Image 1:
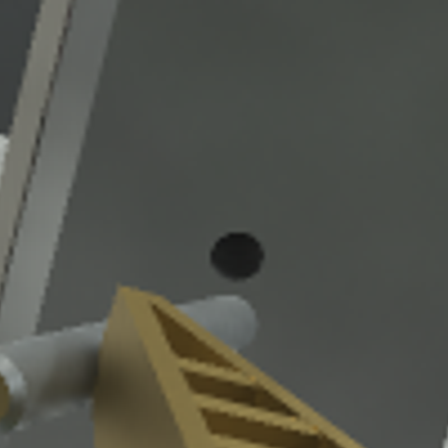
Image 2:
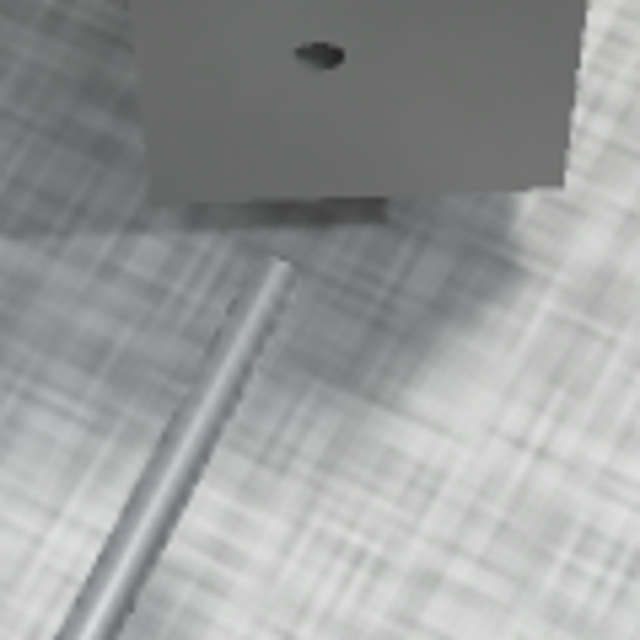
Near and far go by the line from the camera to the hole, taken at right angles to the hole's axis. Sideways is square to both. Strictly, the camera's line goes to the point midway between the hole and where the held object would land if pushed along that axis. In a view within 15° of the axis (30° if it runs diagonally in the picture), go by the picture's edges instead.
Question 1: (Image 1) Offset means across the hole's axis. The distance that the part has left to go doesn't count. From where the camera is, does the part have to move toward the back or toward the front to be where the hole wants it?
back
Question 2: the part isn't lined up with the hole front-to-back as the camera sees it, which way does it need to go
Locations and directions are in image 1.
back, away from the camera
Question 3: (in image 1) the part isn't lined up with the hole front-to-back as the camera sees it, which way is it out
forward, toward the camera
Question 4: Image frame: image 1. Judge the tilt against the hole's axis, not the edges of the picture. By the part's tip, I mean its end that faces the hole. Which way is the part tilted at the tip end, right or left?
Right
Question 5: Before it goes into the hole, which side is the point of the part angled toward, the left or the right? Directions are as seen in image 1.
It's angled toward the right.
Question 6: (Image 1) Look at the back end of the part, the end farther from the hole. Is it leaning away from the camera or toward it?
Toward it
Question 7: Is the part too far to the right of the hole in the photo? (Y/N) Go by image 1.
N
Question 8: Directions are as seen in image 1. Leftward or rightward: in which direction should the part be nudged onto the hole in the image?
Rightward
